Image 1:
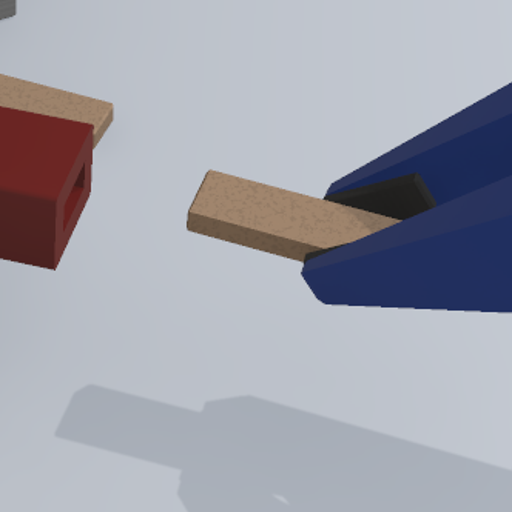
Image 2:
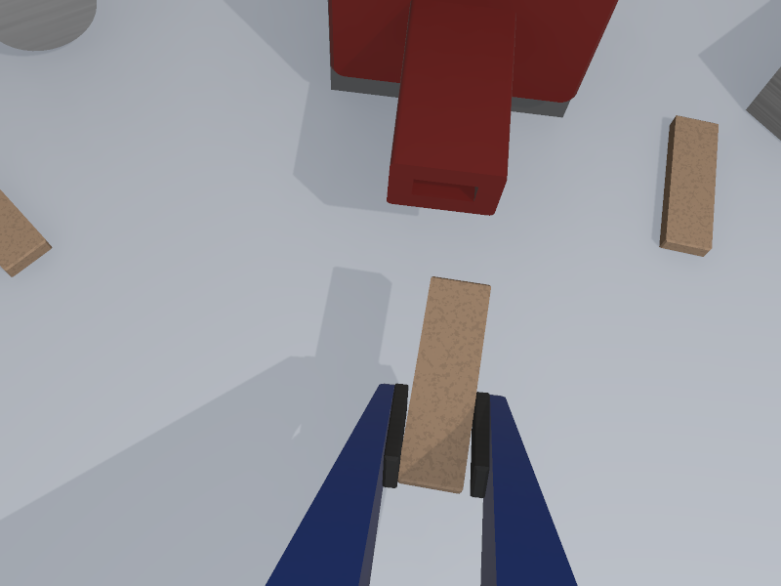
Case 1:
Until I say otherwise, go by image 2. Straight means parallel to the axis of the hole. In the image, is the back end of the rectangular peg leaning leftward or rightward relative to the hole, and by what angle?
Leftward, 4°

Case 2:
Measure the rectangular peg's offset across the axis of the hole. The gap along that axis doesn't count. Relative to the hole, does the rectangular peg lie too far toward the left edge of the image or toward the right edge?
It lies too far toward the right edge.

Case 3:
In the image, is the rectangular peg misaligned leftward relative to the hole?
No

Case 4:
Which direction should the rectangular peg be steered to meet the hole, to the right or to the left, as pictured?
It should be steered to the left.

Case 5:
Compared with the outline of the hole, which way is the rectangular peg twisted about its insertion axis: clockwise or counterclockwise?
It's twisted counterclockwise.

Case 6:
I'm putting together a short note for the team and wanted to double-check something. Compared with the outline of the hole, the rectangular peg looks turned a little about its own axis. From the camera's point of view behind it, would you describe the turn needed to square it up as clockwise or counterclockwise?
Clockwise

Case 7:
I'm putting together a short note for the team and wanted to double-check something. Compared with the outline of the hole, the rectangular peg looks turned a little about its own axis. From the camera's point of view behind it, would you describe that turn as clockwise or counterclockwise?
Counterclockwise
